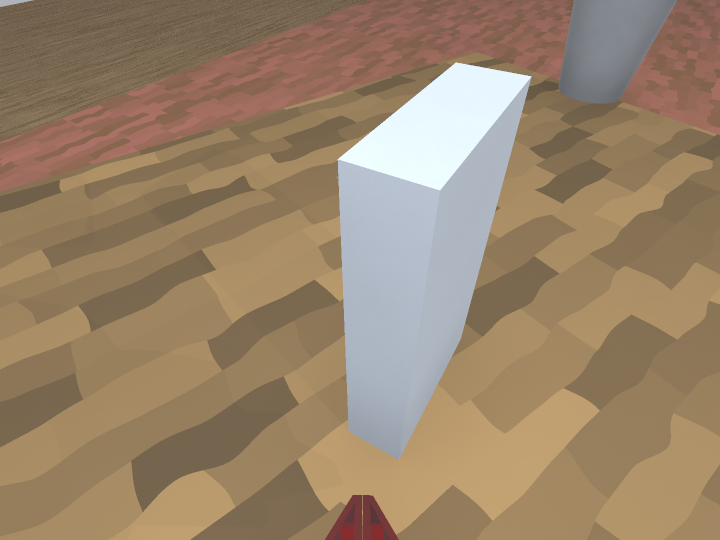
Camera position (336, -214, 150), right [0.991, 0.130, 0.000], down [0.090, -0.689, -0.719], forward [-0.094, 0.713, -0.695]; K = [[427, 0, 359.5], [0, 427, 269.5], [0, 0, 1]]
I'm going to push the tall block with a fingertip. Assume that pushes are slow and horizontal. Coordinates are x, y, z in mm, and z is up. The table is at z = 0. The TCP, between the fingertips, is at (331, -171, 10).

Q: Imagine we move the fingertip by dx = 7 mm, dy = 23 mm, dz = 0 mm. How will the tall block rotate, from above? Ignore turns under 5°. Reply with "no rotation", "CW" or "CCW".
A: no rotation

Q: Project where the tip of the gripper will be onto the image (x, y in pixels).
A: (391, 431)

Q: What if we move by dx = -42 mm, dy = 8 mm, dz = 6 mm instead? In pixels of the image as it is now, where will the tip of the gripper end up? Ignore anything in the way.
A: (233, 450)

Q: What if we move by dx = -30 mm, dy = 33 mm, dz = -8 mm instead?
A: (293, 403)

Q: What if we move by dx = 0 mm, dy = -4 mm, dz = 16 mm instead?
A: (360, 500)

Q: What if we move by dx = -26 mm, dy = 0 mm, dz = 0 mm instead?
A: (278, 490)

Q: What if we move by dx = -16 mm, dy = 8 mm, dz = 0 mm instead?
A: (315, 467)
